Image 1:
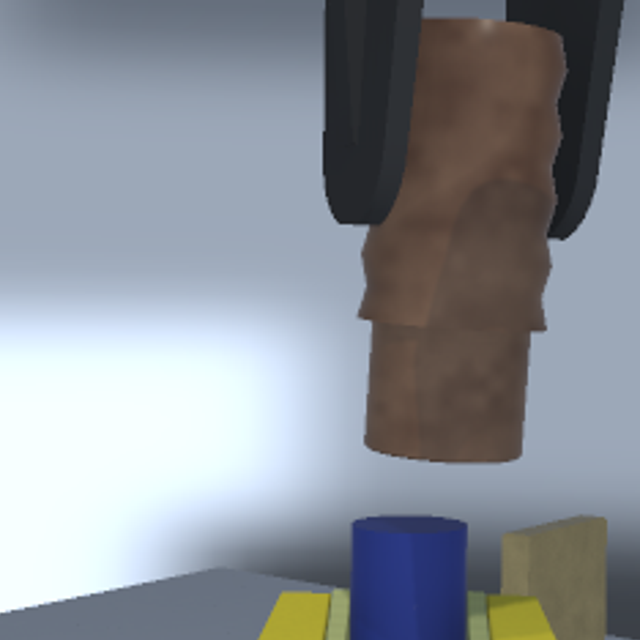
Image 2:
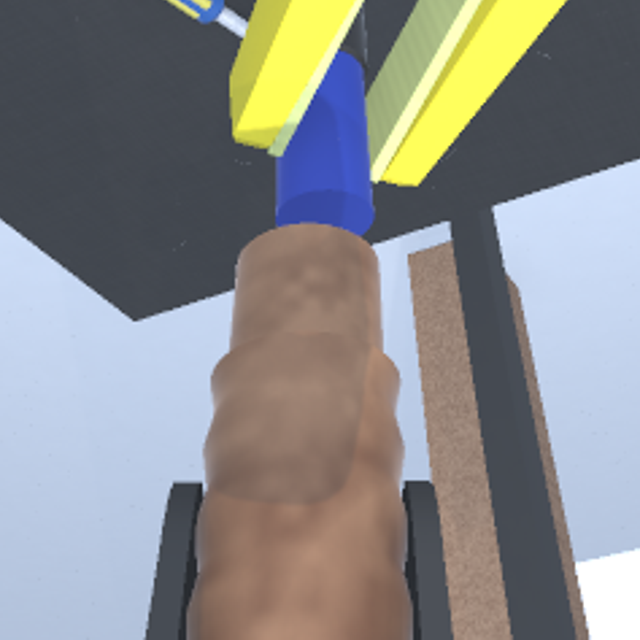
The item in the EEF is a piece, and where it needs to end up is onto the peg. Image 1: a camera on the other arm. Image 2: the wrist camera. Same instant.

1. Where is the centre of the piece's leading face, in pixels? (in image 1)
(442, 450)
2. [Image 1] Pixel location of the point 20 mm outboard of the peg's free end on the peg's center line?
(411, 338)
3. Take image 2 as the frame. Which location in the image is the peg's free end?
(325, 218)
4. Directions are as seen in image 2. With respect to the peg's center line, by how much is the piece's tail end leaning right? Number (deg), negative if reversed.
-2
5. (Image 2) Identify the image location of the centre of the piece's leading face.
(308, 266)
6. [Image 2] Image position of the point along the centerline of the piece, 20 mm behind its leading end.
(304, 452)
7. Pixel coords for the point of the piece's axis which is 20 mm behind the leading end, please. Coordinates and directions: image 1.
(456, 262)
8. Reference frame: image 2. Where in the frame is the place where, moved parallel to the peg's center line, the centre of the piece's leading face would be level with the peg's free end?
(307, 203)
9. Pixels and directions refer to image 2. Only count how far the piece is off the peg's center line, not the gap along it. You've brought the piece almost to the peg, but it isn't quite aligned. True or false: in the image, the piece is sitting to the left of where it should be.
True
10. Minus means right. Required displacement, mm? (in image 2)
-2.1 mm
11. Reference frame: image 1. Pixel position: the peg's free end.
(409, 523)
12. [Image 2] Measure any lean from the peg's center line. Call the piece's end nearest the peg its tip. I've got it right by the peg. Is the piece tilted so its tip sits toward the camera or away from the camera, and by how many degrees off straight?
Tip away from the camera, 4°
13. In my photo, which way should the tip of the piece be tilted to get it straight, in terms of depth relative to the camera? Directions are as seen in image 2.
Toward the camera
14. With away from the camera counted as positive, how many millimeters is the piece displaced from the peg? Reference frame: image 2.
-3.5 mm
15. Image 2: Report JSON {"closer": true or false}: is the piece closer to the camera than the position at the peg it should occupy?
{"closer": true}
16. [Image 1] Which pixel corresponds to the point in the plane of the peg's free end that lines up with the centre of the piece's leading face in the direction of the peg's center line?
(441, 527)
